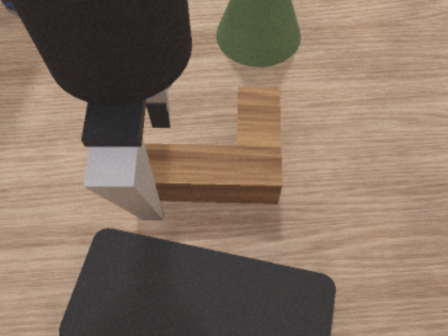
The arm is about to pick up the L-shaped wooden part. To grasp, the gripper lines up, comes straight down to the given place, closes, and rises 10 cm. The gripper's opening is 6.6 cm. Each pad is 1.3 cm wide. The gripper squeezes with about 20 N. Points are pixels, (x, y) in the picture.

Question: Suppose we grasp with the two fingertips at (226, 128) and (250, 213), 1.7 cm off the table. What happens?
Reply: It's held firmly, and lifts cleanly.
